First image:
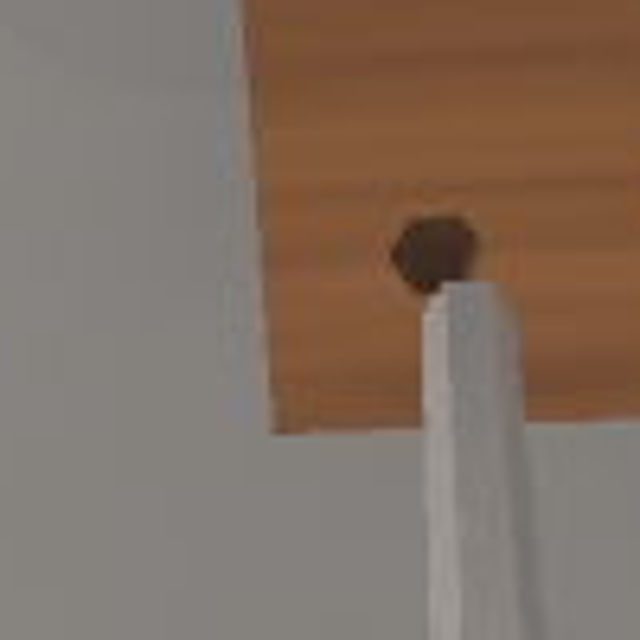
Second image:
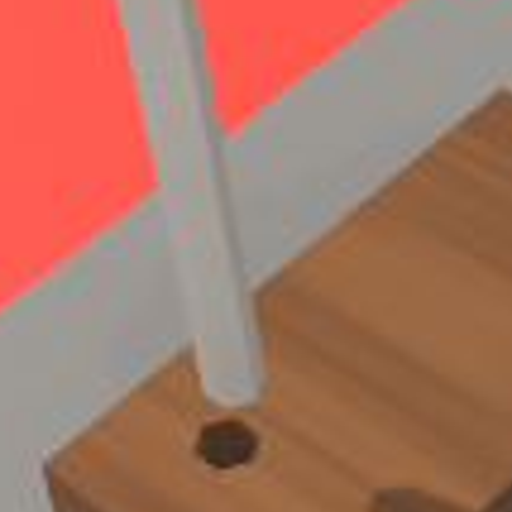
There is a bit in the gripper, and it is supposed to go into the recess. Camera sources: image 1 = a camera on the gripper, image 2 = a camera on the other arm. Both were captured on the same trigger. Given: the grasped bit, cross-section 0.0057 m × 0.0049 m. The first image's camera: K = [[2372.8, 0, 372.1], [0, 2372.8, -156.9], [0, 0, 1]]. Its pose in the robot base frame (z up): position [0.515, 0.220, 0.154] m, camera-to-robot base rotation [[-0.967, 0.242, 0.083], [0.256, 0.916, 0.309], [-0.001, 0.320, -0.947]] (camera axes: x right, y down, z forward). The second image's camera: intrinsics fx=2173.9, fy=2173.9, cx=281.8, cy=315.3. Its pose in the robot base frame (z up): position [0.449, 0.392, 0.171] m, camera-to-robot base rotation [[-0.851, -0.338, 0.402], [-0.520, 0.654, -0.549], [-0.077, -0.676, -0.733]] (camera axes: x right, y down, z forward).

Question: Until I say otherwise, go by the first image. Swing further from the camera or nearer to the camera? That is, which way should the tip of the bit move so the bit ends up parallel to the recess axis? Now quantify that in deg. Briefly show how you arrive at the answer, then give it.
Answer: Tip at (467, 314)
20 mm back along its center line: (480, 521)
If it were straight, that would be at (481, 506)
The difference has a component of 15.1 px further from the camera
At about 16.15 px/mm, that's 15.1 / 16.15 = 0.9 mm
Its back end leans asin(0.9 / 20) = 3° that way, so its tip points nearer to the camera
Answer: 3° further

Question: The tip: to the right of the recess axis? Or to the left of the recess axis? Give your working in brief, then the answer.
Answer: Tip at (467, 314), recess at (438, 255)
Gap along the axis ≈ 8.7 mm
Pushed straight in, it lands at (462, 245)
Its miss has a component of 25.1 px to the right
Scale that way ≈ 15.52 px/mm
Offset = 25.1 / 15.52 = 1.6 mm
Answer: Right
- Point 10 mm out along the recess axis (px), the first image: (442, 335)
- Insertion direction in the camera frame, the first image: [0.00, -0.32, 0.95]
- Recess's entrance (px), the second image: (226, 444)
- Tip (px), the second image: (235, 386)
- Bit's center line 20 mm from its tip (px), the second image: (204, 233)
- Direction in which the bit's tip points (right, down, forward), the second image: [0.11, 0.65, 0.75]
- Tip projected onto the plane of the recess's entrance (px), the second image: (244, 448)

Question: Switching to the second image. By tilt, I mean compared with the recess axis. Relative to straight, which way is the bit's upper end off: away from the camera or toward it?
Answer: Its upper end is off toward the camera.

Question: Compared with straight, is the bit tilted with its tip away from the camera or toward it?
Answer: It's tilted with its tip away from the camera.

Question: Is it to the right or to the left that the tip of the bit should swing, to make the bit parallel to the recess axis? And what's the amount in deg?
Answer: 2° left

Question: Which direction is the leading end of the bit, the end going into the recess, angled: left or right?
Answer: right
